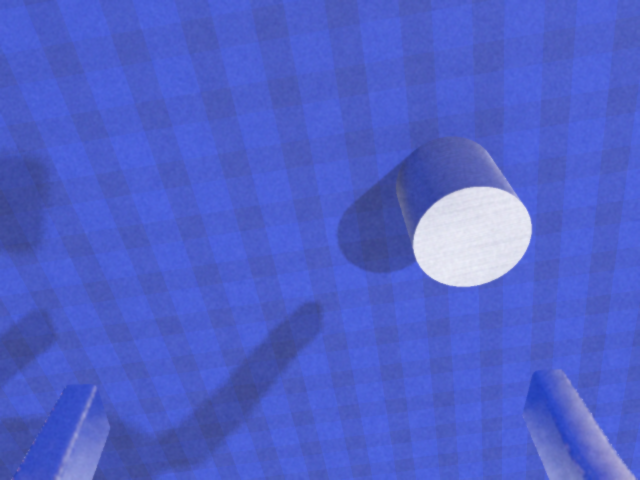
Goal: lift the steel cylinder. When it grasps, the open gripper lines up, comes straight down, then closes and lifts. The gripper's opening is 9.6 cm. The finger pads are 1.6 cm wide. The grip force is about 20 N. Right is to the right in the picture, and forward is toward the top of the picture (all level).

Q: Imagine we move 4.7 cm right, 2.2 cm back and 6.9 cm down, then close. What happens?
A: The fingers miss it, and close on air.

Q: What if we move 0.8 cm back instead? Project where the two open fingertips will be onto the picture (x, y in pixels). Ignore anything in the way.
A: [111, 433] and [520, 420]
